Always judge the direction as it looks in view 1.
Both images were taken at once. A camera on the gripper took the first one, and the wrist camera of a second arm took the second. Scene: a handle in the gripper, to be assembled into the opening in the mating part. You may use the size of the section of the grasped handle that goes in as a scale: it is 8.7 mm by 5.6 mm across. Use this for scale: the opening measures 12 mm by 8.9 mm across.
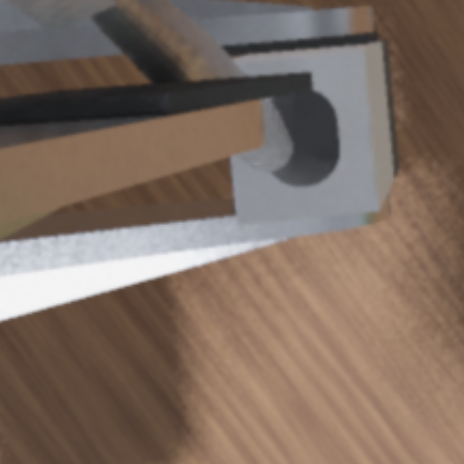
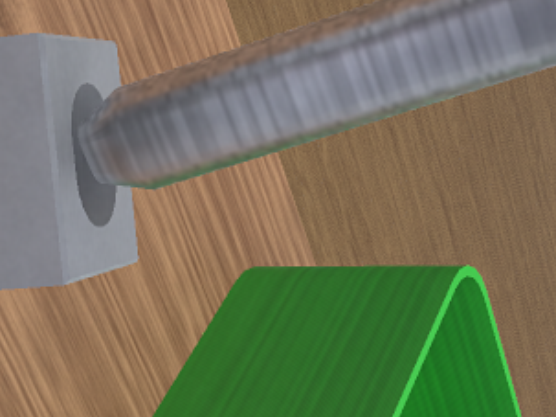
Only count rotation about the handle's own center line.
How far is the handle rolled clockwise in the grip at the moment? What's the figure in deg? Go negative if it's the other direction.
-20
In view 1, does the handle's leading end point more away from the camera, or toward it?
Away
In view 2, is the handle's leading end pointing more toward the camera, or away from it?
Away
